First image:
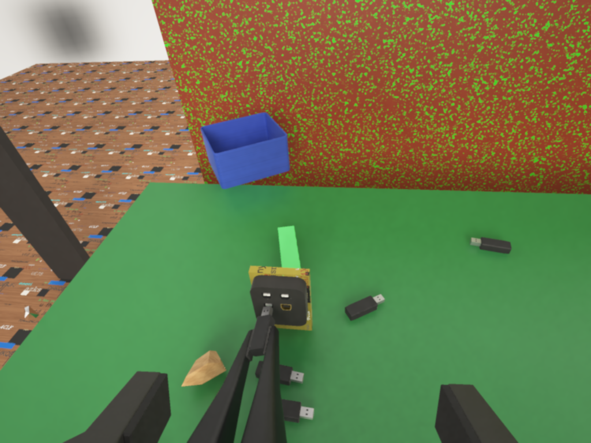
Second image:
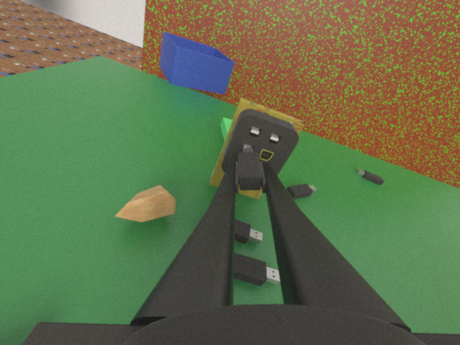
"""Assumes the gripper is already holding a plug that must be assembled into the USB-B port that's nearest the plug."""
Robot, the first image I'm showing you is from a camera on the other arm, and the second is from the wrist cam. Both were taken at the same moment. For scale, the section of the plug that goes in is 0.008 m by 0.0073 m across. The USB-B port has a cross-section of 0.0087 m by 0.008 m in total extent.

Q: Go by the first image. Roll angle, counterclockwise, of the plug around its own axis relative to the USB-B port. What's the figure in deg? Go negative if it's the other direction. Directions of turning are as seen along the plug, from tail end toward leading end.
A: 21
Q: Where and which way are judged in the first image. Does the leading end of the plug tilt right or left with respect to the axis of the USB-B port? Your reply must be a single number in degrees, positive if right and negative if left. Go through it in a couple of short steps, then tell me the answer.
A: Leading end at [268, 308]
30 mm back along its center line: [262, 335]
If it were straight, that would be at [262, 337]
The difference has a component of 0.5 px left
At about 1.12 px/mm, that's 0.5 / 1.12 = 0.4 mm
Its tail end leans asin(0.4 / 30) = 1° that way, so its leading end points right
=> 1
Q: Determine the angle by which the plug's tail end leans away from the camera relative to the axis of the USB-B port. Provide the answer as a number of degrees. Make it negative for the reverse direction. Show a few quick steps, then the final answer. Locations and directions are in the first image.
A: If it were straight, the plug would be seen about 57° from end-on
It's seen about 53° from end-on
Its tail end leans 57 - 53 = 4° towards the camera, so its leading end points away from the camera
=> -4
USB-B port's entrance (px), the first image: [268, 306]
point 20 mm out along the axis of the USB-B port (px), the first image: [264, 324]
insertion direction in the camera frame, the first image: [0.12, -0.66, 0.74]
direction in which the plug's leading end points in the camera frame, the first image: [0.12, -0.60, 0.79]
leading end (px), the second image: [247, 151]
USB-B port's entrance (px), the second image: [247, 149]
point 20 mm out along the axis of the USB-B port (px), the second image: [247, 162]
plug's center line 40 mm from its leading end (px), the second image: [249, 178]
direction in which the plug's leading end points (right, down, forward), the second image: [0.04, -0.54, 0.84]
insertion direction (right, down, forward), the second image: [0.07, -0.60, 0.80]
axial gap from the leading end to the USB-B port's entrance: 2.3 mm
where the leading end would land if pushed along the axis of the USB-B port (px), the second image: [247, 149]
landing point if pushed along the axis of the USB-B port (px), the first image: [269, 306]
